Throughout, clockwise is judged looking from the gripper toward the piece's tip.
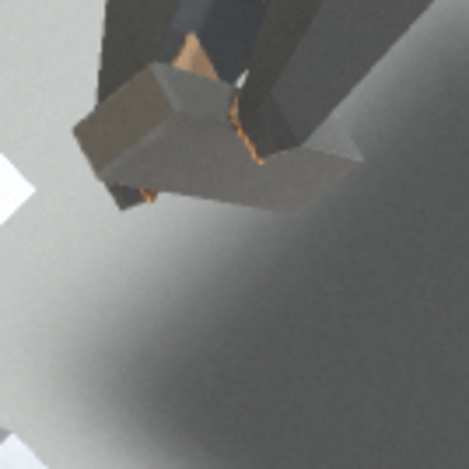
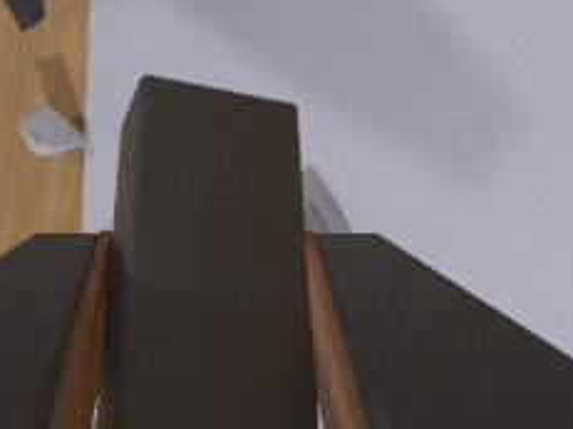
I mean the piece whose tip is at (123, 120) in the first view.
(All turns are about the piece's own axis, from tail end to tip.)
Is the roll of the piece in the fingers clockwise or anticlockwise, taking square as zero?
clockwise

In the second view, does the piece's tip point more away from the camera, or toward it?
away

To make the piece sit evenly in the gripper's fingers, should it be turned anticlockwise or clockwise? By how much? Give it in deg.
anticlockwise, 16°
